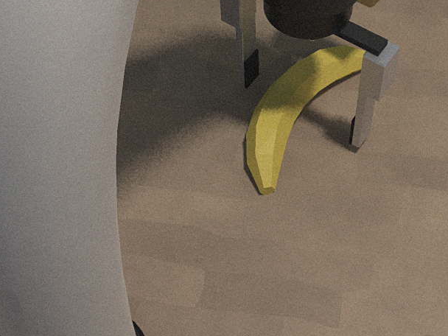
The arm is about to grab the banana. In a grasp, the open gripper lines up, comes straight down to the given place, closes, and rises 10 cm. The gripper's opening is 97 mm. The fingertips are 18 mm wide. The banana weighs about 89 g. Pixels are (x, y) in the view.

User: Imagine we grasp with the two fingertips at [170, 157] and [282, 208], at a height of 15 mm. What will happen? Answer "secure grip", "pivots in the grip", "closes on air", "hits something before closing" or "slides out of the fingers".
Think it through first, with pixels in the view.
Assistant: Way in: clear.
Between the pads: nothing. They close 9 mm to the side of it.
Answer: closes on air
